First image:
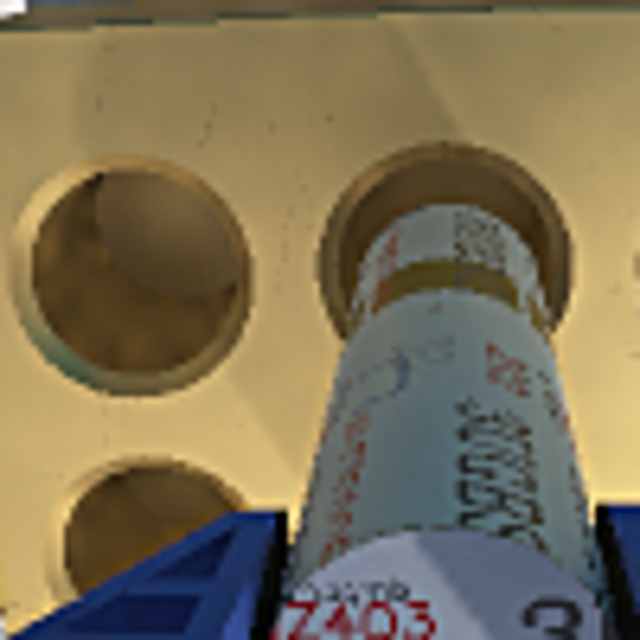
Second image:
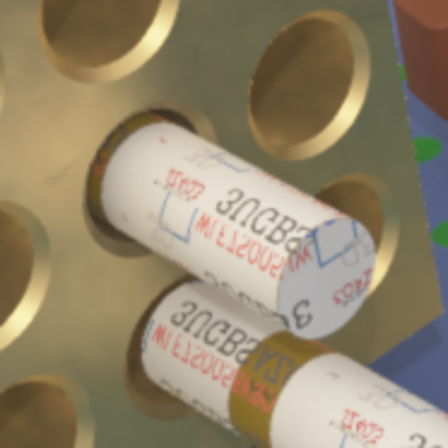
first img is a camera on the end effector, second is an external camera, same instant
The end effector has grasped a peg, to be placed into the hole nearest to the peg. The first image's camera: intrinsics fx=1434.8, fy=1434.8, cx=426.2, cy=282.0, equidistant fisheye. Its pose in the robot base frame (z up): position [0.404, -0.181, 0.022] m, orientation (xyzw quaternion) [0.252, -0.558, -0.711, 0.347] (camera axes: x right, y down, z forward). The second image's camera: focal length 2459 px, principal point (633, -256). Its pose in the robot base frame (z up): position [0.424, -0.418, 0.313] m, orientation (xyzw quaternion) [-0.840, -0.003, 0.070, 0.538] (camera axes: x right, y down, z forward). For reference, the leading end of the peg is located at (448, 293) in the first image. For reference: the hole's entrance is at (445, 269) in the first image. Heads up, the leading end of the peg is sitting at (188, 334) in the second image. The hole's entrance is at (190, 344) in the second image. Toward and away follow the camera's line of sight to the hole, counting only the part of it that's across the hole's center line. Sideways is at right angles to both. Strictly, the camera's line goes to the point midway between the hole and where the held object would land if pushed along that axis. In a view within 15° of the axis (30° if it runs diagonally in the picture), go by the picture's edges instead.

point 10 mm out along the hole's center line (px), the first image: (447, 294)
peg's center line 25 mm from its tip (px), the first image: (447, 367)
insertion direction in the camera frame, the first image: [0.00, -0.25, 0.97]
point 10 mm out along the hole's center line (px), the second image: (226, 367)
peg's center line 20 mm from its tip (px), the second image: (262, 378)
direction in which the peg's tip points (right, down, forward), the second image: [-0.73, -0.20, 0.66]
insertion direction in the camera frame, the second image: [-0.71, -0.21, 0.67]
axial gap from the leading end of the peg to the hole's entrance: 0 mm
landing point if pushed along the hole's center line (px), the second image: (187, 333)
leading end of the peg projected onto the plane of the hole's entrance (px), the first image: (448, 292)
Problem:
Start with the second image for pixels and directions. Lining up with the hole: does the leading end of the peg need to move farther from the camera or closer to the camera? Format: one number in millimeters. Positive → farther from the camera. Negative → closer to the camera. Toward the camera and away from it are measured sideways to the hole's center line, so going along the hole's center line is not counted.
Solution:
2
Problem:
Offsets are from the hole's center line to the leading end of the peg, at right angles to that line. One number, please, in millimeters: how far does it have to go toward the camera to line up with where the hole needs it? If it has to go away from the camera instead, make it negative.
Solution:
-2 mm
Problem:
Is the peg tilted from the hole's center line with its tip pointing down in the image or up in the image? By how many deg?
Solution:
1 degree down
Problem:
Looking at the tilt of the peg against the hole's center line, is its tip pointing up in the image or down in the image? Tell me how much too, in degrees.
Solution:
1 degree down
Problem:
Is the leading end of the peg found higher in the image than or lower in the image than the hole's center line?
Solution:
higher
